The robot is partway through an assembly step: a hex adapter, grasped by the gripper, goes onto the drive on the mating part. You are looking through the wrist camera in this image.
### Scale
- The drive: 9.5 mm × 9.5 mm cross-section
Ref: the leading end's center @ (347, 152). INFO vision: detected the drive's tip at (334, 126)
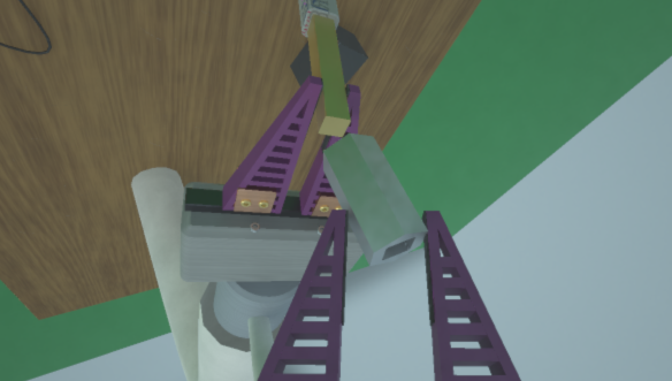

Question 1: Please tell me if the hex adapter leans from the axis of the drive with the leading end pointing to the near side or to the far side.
Near side

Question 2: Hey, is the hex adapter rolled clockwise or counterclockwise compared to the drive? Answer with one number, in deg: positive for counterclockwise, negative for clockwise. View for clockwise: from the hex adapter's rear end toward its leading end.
+17

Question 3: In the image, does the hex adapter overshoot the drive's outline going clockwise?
No.

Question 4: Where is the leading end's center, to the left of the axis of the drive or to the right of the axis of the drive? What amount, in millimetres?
3 mm right

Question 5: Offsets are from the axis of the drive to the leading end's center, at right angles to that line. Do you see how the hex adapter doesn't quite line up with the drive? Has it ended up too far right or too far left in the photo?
It's ended up too far right.

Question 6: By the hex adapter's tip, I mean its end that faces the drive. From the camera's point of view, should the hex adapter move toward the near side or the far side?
Toward the far side.

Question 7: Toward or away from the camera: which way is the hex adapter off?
Toward the camera

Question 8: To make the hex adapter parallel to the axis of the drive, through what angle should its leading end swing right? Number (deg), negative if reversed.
+16

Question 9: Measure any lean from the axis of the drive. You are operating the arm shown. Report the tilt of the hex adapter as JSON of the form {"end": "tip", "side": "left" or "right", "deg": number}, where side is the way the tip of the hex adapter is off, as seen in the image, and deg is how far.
{"end": "tip", "side": "left", "deg": 16}
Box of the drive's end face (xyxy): [317, 115, 351, 137]
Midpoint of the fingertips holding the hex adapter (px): (385, 213)
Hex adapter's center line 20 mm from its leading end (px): (372, 199)
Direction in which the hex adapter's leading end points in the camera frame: [-0.42, -0.82, 0.40]
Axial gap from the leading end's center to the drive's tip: 14 mm
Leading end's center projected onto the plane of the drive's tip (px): (342, 122)
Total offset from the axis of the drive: 4 mm
